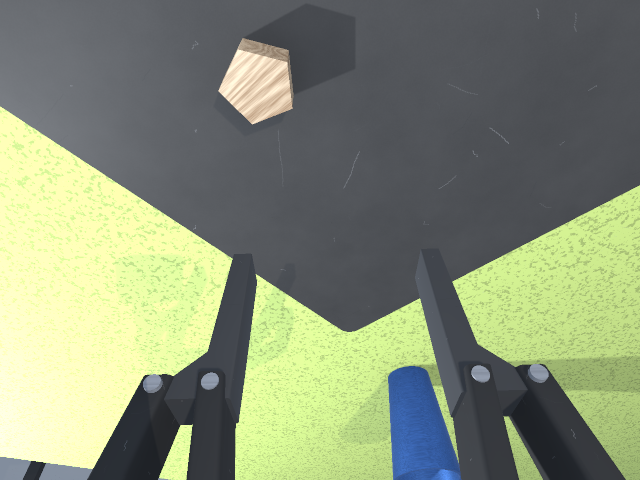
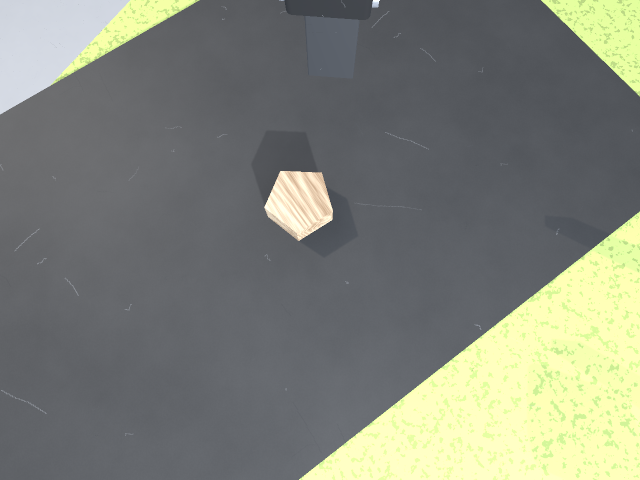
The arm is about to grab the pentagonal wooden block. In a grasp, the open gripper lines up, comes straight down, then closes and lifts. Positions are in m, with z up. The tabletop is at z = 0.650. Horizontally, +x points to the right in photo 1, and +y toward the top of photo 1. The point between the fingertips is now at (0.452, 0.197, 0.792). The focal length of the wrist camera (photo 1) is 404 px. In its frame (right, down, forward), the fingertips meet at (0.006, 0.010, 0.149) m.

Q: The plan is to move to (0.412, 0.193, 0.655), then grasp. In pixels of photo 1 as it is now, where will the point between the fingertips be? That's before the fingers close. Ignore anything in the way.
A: (262, 113)

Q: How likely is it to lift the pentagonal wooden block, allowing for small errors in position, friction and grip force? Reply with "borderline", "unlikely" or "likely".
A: borderline

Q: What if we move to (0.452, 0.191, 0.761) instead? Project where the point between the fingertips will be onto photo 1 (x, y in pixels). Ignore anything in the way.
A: (332, 225)

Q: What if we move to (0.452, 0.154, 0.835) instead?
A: (338, 433)

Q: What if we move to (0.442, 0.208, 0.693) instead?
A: (308, 116)

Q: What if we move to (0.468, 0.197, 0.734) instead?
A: (363, 176)
